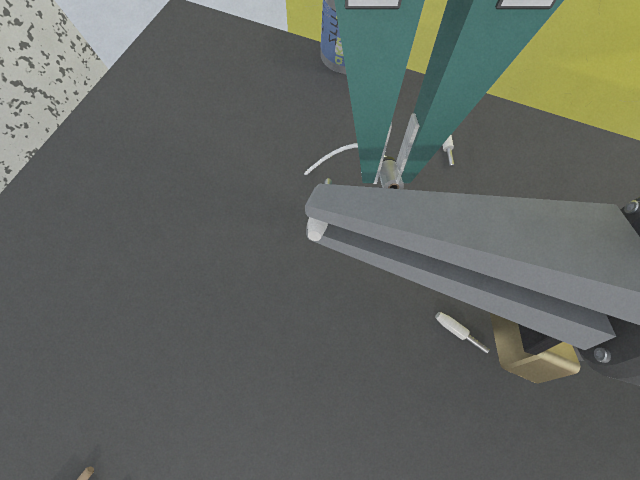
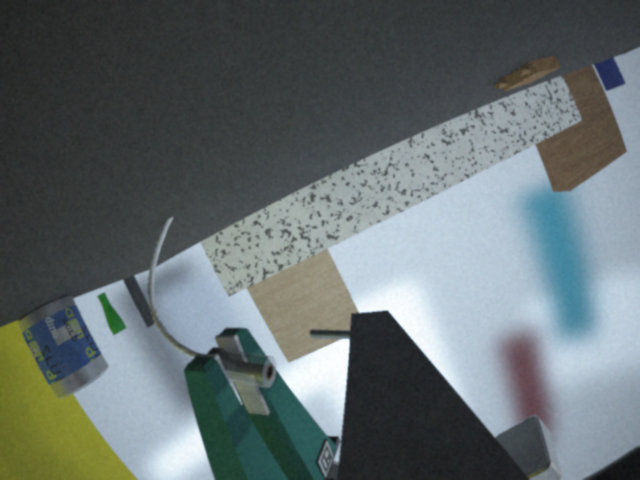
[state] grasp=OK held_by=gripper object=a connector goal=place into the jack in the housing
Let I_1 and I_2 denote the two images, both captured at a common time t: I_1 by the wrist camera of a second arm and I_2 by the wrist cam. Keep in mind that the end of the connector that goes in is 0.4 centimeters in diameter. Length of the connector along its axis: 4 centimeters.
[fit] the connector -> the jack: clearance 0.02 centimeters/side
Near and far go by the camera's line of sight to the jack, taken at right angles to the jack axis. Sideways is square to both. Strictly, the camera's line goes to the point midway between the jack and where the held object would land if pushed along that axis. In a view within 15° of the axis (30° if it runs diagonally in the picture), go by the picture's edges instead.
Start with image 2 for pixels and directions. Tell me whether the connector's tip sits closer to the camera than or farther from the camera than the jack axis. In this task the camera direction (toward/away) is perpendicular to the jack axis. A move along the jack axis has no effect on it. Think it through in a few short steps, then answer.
Image 2: tip at [309, 333], jack at [269, 372]
Image 1: tip at [328, 181], jack at [393, 188]
Let g be the gap along the axis, d the offset away from image 2's camera, and s the offset downward in image 2
s ≈ -16.6 mm
In image 2 it looks 14.3 mm out along the axis: 0.91 g + 0.41 d + 0.03 s = 14.3
In image 1 it looks -13.9 mm out along the axis: 0.63 g - 0.69 d - 0.36 s = -13.9
Solving: g = 2.3 mm, d = 30.9 mm
Answer: Farther
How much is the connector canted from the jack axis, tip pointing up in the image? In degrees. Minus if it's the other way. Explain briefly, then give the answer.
Tip at [309, 333]
10 mm back along its center line: [333, 334]
If it were straight, that would be at [332, 335]
The difference has a component of 1.4 px up in the image
At about 2.33 px/mm, that's 1.4 / 2.33 = 0.6 mm
Its back end leans asin(0.6 / 10) = 3° that way, so its tip points down in the image
Answer: -3
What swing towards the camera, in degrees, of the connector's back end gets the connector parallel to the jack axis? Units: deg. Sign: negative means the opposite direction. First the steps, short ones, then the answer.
Tip at [309, 333]
10 mm back along its center line: [333, 334]
If it were straight, that would be at [332, 335]
The difference has a component of 0.9 px farther from the camera
At about 0.59 px/mm, that's 0.9 / 0.59 = 1.5 mm
Its back end leans asin(1.5 / 10) = 9° that way, so its tip points closer to the camera
Answer: 9
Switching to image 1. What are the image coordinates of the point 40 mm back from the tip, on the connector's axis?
[314, 235]
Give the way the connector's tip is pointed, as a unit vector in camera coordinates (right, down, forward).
[0.16, -0.71, 0.69]
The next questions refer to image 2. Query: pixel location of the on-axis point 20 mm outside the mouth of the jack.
[327, 380]
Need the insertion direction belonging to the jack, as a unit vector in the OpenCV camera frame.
[-0.96, 0.00, 0.29]
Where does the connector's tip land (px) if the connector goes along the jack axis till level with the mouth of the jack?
[304, 333]
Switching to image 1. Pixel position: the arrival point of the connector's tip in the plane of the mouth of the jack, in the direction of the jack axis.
[328, 178]
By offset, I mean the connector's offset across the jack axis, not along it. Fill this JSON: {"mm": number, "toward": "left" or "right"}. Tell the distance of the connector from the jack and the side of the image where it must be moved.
{"mm": 32.3, "toward": "right"}
